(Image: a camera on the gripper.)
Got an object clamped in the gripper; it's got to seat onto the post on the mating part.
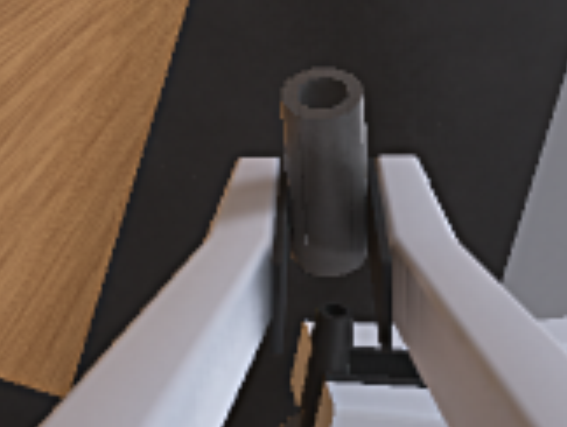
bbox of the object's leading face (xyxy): [291, 220, 368, 278]
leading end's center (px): (330, 248)
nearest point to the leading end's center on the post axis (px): (343, 242)
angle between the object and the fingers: 68°
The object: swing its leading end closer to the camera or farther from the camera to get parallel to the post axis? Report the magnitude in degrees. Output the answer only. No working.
19° closer
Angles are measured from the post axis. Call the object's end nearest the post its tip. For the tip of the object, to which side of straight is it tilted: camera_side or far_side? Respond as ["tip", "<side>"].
["tip", "far_side"]
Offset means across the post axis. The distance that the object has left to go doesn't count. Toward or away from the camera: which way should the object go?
Away from the camera
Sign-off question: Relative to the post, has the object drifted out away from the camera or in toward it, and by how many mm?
In toward the camera, 2.4 mm
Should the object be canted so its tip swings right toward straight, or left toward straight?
Left
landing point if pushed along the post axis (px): (321, 317)
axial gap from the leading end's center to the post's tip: 9.7 mm
